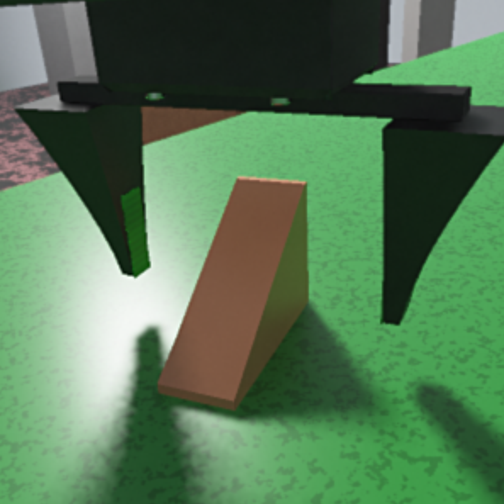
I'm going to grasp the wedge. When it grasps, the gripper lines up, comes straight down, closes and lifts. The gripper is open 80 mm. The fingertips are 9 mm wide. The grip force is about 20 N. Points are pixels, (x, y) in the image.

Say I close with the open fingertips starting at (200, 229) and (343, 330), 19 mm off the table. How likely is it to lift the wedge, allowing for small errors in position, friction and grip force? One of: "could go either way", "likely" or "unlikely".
likely
